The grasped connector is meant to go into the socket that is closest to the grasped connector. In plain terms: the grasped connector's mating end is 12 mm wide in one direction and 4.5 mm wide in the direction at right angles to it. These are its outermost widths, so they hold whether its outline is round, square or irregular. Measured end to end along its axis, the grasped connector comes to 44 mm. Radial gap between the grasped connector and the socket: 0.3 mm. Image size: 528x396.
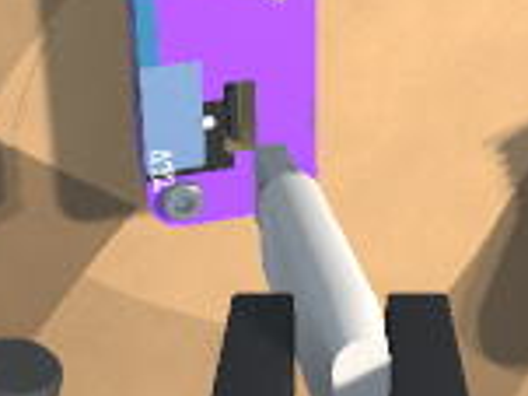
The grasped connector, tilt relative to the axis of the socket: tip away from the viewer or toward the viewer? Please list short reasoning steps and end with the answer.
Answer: Tip at [269, 181]
30 mm back along its center line: [325, 308]
If it were straight, that would be at [329, 316]
The difference has a component of 8.7 px toward the viewer
At about 6.81 px/mm, that's 8.7 / 6.81 = 1.3 mm
Its rear end leans asin(1.3 / 30) = 2° that way, so its tip points away from the viewer
=> Away

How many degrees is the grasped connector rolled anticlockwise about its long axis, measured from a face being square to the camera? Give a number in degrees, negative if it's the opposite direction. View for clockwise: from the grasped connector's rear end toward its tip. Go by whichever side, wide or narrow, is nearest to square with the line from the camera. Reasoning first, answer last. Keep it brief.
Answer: Across its tip, its midline runs from [254, 183] to [285, 178]
Square to the camera, that would run from [255, 188] to [284, 174]
So it's rolled about 19° clockwise
=> -19

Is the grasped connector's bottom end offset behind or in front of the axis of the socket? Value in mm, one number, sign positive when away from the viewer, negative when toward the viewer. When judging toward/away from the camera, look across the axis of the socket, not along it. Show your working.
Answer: Tip at [269, 181], socket at [240, 116]
Gap along the axis ≈ 23.3 mm
Pushed straight in, it lands at [235, 103]
Its miss has a component of 14.2 px toward the viewer
Scale that way ≈ 5.48 px/mm
Offset = 14.2 / 5.48 = 2.6 mm
=> -2.6

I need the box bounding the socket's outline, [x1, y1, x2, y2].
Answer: [223, 79, 257, 153]

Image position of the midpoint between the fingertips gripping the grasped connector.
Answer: [340, 337]

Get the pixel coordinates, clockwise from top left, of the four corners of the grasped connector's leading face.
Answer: [252, 144], [284, 140], [286, 216], [255, 221]

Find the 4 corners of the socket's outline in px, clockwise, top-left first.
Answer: [223, 83], [255, 79], [257, 149], [226, 153]

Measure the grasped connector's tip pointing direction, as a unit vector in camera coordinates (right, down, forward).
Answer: [-0.27, -0.28, 0.92]
